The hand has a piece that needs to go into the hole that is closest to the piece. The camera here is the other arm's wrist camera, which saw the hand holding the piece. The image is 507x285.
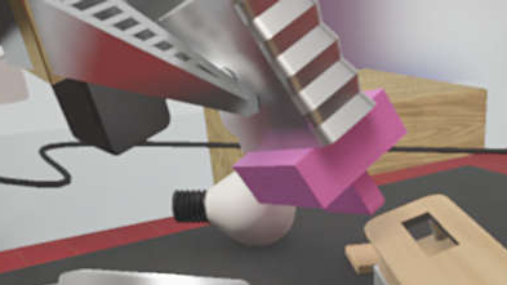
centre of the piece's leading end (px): (353, 207)
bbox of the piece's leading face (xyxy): [325, 200, 384, 215]
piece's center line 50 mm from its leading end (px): (259, 60)
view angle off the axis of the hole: 66.5°
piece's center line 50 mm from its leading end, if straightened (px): (293, 43)

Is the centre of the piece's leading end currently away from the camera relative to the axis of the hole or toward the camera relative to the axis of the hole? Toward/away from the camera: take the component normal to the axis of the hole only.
away

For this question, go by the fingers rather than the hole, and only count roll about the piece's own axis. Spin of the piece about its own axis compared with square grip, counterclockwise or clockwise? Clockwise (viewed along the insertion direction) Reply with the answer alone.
clockwise

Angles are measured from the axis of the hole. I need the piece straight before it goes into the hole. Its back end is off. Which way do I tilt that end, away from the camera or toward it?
Away from the camera.

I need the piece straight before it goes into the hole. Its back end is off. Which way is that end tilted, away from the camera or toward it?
Toward the camera.

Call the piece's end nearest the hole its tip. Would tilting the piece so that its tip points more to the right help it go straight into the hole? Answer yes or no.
no

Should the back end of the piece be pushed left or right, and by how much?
Right, 11.9°

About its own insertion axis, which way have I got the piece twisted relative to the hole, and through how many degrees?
Counterclockwise, through 25.0 degrees.

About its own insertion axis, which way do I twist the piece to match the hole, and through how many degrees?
Clockwise, through 25.0 degrees.
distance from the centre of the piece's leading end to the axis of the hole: 23 mm
